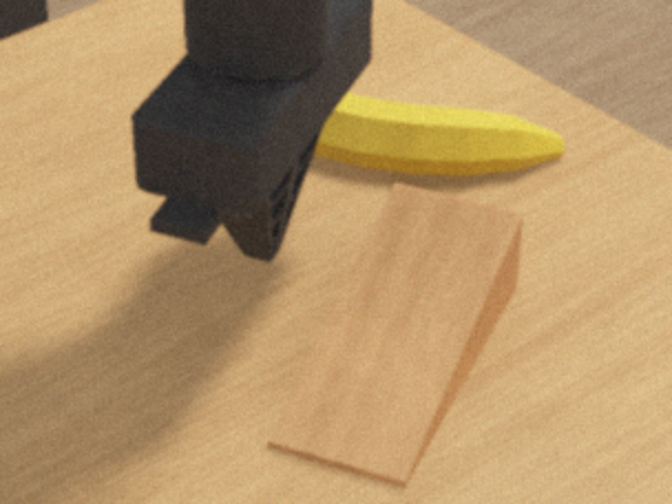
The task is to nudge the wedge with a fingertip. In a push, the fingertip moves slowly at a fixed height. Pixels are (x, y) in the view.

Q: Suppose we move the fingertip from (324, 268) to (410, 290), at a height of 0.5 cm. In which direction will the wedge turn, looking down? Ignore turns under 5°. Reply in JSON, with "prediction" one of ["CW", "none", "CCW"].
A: {"prediction": "CW"}
